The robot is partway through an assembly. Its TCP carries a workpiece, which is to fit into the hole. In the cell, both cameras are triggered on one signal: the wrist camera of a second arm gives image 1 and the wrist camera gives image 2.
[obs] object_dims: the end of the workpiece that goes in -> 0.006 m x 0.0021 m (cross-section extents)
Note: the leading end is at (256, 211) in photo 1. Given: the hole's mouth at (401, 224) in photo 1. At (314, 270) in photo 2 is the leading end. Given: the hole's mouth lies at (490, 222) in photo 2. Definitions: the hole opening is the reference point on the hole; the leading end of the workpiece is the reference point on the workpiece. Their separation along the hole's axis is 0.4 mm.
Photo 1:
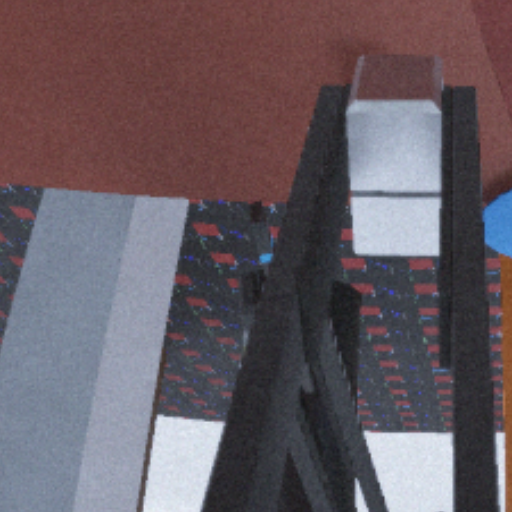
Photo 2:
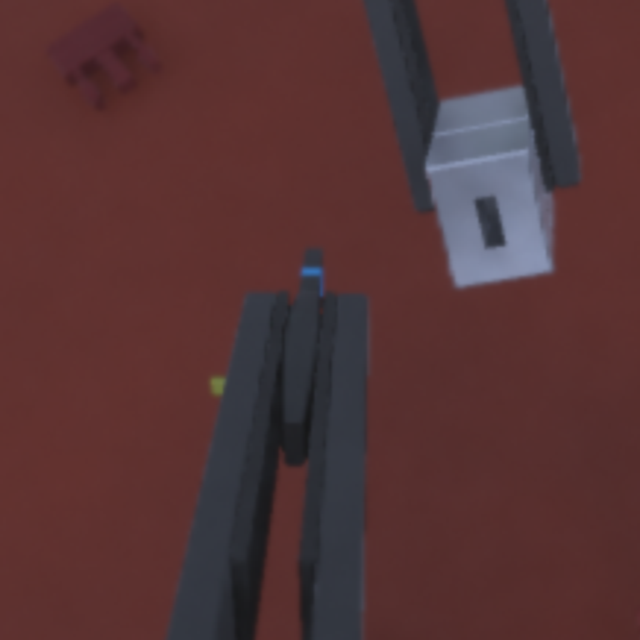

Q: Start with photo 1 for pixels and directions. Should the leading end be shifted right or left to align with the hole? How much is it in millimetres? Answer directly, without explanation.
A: 21 mm right
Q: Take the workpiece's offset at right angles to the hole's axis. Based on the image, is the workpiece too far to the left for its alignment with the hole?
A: Yes
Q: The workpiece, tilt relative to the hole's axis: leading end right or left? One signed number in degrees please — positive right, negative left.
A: -7.5
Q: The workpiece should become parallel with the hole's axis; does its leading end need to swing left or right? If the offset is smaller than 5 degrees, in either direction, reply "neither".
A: Right
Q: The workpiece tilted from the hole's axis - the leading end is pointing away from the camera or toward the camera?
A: Away
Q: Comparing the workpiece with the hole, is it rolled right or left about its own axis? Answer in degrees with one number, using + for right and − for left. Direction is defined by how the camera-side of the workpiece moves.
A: 14.1
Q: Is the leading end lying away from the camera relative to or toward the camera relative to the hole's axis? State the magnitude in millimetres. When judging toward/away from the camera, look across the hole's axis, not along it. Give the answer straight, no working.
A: 6 mm away
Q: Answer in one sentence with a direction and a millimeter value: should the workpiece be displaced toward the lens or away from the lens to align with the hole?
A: It should be displaced 6 mm toward the lens.
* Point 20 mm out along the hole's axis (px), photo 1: (404, 325)
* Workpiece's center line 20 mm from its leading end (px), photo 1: (285, 312)
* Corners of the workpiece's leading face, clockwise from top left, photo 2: (305, 247), (323, 247), (323, 293), (305, 293)
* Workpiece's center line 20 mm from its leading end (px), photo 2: (304, 354)
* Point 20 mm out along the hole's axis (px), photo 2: (481, 308)
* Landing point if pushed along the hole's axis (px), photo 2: (315, 269)
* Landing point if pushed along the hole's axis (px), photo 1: (255, 209)
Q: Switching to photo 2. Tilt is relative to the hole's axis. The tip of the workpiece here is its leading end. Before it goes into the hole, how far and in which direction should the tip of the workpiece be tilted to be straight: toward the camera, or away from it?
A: 3.6° toward the camera
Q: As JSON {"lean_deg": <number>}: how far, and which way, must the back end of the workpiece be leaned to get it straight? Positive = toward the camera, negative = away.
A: {"lean_deg": -3.6}
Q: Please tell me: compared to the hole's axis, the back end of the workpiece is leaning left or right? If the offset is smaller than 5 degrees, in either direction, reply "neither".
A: Right
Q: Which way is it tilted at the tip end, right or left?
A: left
